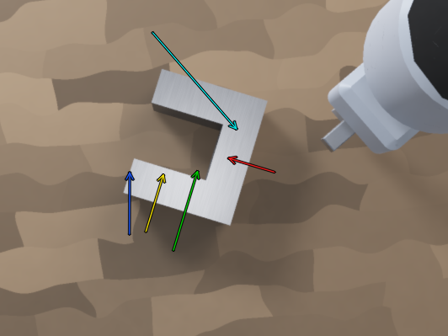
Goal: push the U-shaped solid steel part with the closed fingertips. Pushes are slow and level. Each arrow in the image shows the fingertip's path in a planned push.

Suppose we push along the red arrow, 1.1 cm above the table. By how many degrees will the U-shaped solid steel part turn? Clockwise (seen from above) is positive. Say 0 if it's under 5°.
0
